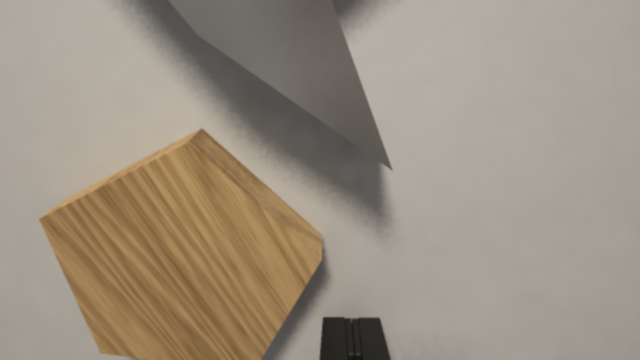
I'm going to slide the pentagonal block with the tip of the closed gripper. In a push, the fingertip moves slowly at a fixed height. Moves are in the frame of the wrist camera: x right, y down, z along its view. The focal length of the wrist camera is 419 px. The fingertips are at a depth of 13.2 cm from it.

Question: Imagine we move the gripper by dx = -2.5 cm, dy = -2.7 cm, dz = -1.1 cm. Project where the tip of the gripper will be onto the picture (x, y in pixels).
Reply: (265, 251)

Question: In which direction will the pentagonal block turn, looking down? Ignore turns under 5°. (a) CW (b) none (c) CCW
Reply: c

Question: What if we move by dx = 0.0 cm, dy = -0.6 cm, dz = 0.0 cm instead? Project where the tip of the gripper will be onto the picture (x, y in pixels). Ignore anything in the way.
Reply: (350, 311)

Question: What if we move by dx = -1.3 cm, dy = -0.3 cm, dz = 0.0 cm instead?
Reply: (310, 322)
